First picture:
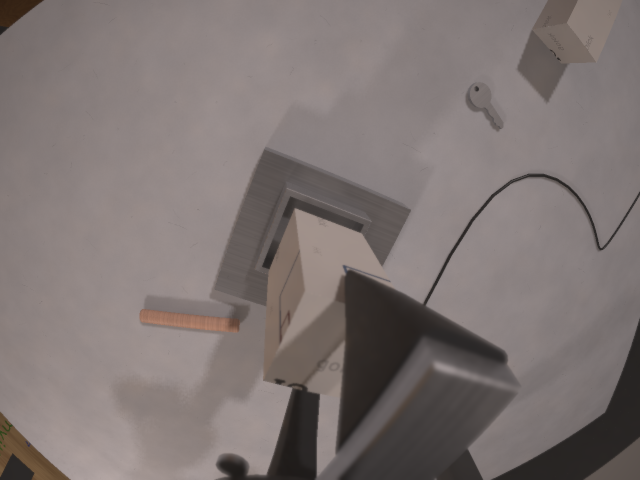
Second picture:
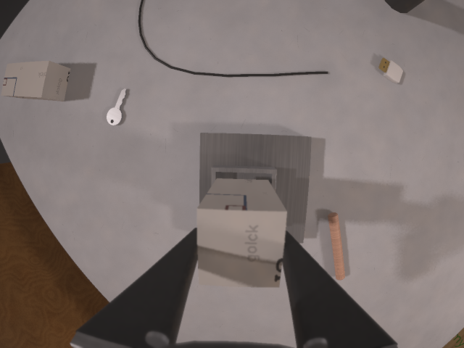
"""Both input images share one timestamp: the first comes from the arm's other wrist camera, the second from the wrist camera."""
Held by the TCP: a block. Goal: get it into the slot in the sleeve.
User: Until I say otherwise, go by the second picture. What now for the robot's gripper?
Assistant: It's lined up and straight, so slide it straight in.
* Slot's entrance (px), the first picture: [312, 246]
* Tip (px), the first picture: [314, 252]
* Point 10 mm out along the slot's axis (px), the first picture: [313, 252]
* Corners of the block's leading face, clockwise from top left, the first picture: [294, 208], [361, 233], [332, 292], [268, 271]
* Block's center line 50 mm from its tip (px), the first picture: [325, 301]
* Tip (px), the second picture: [241, 204]
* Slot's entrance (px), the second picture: [243, 200]
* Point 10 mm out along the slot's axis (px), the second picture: [242, 203]
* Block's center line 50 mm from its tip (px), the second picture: [241, 225]
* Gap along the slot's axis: 12 mm
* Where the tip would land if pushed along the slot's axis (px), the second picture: [241, 200]
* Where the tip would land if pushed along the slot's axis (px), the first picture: [312, 244]

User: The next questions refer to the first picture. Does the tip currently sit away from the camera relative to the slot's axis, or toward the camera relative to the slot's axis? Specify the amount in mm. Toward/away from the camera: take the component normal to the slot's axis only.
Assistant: Toward, 1 mm

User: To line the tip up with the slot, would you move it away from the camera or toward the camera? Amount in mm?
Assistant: Away, 1 mm
